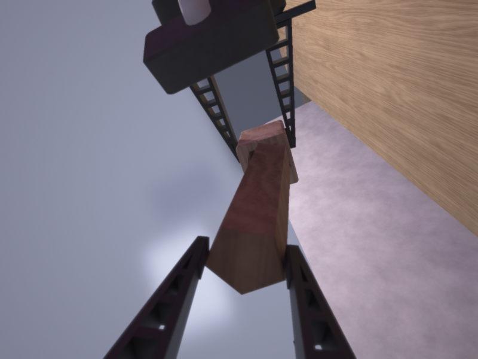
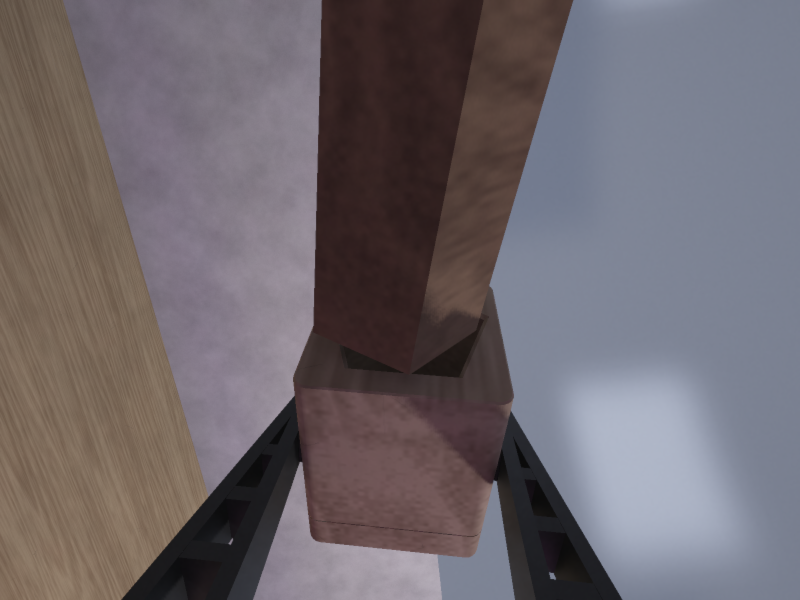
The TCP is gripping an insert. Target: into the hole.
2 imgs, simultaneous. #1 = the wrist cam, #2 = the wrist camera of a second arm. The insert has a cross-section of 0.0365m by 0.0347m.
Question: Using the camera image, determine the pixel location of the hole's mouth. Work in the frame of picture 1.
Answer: [267, 165]
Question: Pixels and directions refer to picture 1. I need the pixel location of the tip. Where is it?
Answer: [269, 161]
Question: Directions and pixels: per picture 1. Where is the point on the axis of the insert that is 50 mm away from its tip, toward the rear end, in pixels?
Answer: [263, 184]
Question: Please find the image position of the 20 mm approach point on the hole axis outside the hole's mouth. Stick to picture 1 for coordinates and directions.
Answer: [267, 173]
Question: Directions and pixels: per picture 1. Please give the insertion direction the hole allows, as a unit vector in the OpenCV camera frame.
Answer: [0.11, -0.40, 0.91]
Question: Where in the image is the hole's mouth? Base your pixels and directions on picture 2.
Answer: [407, 325]
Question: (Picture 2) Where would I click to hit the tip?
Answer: [392, 317]
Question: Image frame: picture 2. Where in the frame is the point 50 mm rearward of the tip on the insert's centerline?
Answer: [428, 82]
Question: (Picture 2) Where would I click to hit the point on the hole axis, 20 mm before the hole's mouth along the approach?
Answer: [412, 252]
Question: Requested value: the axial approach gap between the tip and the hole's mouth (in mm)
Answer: 5.4 mm
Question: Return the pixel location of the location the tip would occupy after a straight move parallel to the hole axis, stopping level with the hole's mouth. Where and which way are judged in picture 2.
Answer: [391, 336]
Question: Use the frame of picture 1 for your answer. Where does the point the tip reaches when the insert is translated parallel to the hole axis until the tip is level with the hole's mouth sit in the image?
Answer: [269, 159]
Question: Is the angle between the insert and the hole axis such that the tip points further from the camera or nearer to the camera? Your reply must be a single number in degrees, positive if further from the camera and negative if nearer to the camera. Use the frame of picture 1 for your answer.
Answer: 1
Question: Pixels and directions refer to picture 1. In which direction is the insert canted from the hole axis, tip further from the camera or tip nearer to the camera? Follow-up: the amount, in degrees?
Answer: further, 1°
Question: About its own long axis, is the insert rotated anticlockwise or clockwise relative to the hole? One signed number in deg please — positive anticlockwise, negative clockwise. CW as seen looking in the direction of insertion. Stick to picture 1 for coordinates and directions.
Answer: -22
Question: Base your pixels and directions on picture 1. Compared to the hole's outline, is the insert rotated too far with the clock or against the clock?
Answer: with
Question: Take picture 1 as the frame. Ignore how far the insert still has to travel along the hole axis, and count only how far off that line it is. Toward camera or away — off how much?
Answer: 5.5 mm toward the camera.
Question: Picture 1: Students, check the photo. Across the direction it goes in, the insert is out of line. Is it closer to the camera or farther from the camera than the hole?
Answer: Closer
